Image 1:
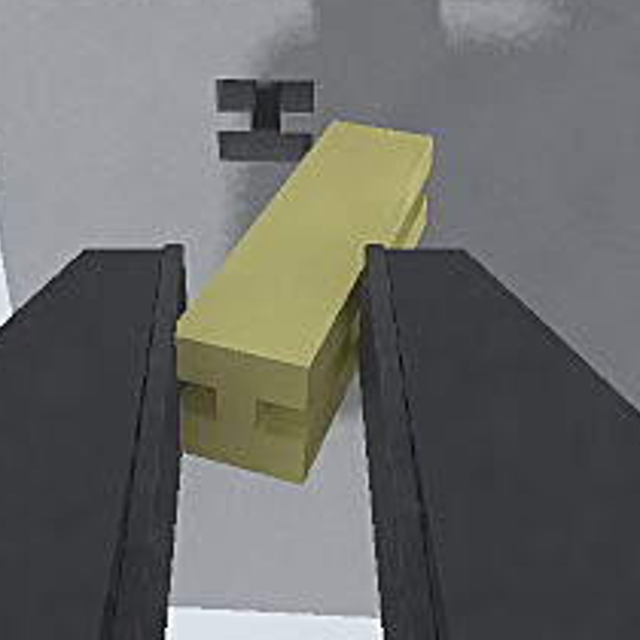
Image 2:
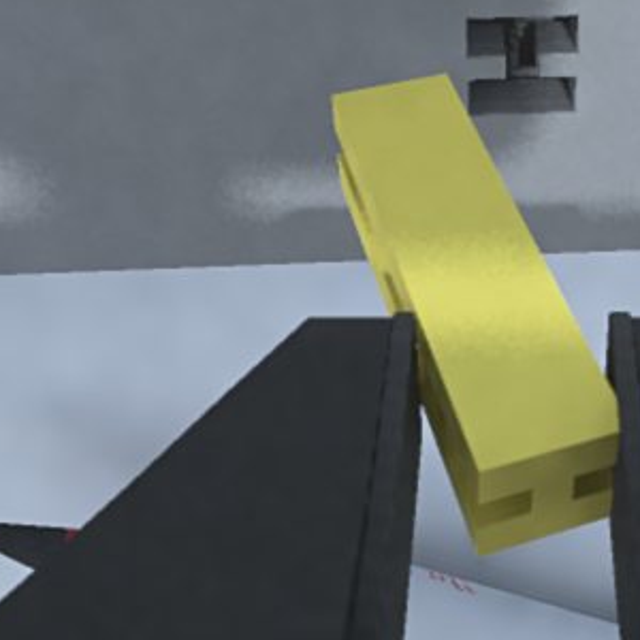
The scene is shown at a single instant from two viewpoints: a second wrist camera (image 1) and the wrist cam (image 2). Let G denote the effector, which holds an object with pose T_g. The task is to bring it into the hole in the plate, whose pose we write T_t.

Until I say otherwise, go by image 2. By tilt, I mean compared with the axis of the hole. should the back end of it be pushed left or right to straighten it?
left
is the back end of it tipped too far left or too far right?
right
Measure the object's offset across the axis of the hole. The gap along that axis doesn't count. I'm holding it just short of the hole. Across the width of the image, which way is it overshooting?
To the left.
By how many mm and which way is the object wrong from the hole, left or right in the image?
9 mm left
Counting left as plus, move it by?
-9 mm
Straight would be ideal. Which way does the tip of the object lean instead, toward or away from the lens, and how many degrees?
Toward the lens, 8°
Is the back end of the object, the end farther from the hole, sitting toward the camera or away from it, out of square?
Away from it
